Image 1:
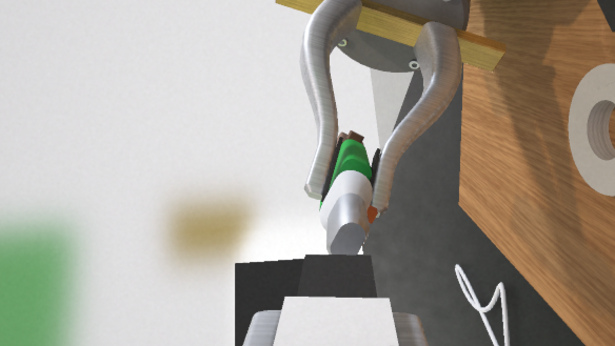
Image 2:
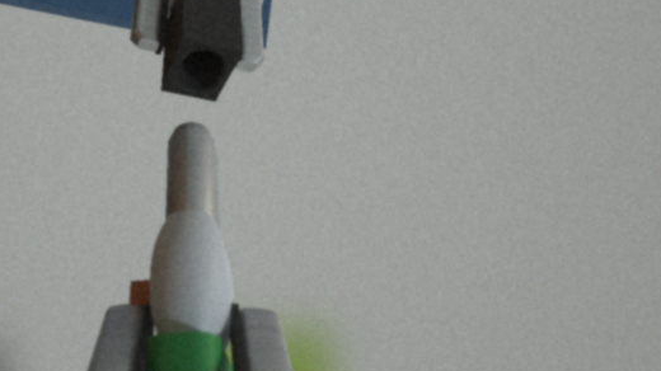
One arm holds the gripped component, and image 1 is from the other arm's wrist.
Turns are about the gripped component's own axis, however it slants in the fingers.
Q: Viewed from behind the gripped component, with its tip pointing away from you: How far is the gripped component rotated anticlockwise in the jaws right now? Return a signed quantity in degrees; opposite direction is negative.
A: 10

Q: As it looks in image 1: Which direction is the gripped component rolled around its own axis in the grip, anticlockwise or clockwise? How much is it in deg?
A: clockwise, 10°

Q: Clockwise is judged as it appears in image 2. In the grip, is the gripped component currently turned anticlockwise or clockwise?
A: anticlockwise

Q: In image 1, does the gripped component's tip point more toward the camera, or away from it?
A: toward
